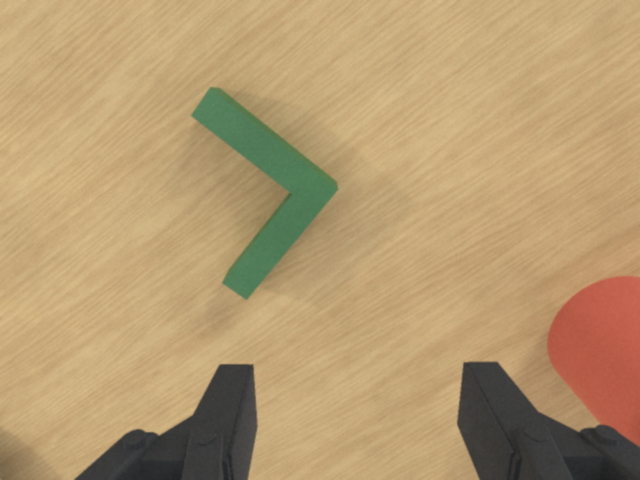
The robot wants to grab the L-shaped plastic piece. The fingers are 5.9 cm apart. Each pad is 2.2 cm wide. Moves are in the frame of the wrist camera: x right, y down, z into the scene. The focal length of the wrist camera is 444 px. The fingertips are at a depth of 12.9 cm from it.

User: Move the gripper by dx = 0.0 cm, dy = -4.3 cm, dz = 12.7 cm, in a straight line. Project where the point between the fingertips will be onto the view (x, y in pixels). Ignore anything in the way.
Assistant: (338, 242)

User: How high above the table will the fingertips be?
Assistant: -0.5 cm

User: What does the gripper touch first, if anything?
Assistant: The L-shaped plastic piece

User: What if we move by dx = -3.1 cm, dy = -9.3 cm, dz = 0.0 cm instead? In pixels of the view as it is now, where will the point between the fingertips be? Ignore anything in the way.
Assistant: (251, 73)
